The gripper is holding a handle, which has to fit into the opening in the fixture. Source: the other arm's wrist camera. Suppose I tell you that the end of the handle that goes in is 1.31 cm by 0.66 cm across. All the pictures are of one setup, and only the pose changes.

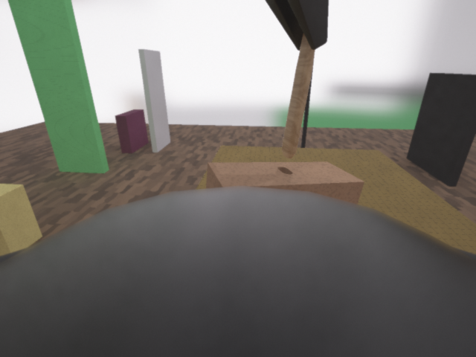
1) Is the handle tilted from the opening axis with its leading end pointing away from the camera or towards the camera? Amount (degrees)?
0 deg

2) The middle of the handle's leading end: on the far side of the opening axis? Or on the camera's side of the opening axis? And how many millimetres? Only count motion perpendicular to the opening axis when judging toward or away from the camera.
0.0 mm
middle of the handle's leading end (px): x=287, y=156
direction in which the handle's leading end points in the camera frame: [-0.11, 0.93, 0.35]

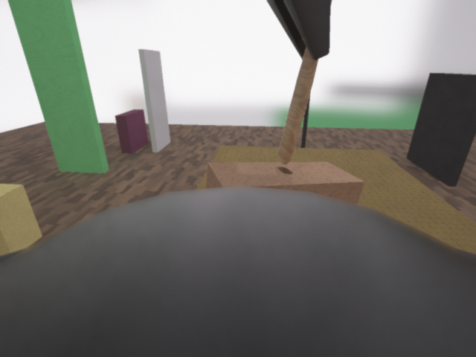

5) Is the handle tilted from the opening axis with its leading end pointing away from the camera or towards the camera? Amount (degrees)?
6 deg away

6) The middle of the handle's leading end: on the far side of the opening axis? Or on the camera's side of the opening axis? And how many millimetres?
3.9 mm to the far side
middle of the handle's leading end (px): x=283, y=161
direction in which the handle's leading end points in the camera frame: [-0.16, 0.87, 0.46]

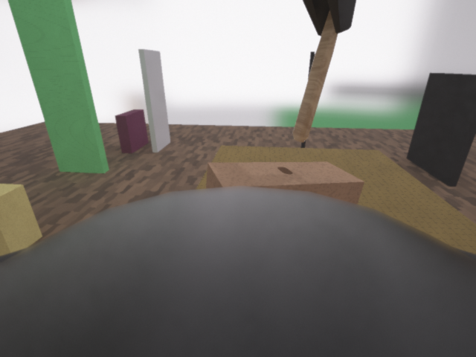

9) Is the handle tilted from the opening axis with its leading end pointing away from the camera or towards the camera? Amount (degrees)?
6 deg towards

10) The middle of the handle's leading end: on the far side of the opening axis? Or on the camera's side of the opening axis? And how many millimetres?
3.4 mm to the far side
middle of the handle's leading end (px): x=298, y=140
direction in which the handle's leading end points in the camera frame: [-0.22, 0.94, 0.27]

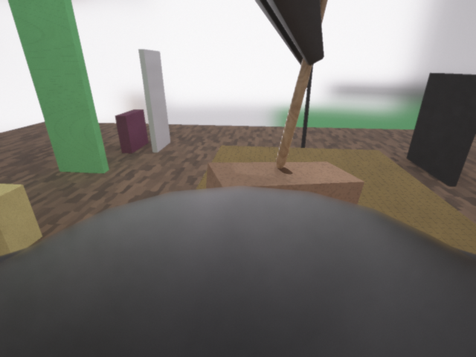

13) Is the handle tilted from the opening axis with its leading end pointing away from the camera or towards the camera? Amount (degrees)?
8 deg away

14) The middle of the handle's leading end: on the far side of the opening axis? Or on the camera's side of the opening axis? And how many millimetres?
1.6 mm to the far side
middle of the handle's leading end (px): x=279, y=165
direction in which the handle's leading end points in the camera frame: [-0.16, 0.86, 0.48]

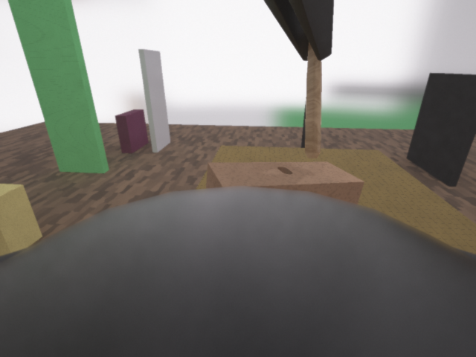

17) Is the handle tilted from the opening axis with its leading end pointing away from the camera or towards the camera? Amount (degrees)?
14 deg towards

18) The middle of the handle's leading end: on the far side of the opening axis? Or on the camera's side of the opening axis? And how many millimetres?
8.5 mm to the far side
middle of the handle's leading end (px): x=312, y=158
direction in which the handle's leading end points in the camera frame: [0.00, 1.00, 0.07]

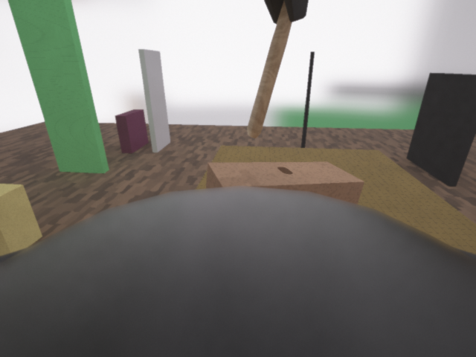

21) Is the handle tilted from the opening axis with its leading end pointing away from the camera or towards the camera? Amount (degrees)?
4 deg towards

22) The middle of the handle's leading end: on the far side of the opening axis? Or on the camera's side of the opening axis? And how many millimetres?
10.7 mm to the camera's side
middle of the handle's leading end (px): x=252, y=136
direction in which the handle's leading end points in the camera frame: [-0.26, 0.92, 0.29]

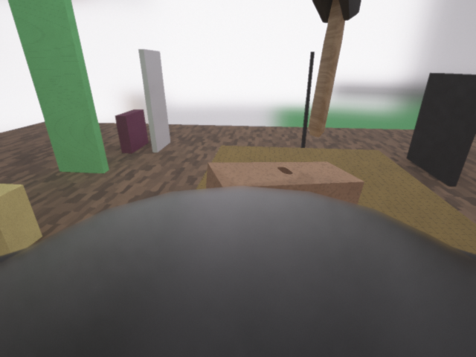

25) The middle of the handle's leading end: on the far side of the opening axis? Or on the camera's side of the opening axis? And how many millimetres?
4.3 mm to the far side
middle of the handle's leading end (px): x=314, y=135
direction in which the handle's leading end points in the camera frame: [-0.08, 0.94, 0.34]
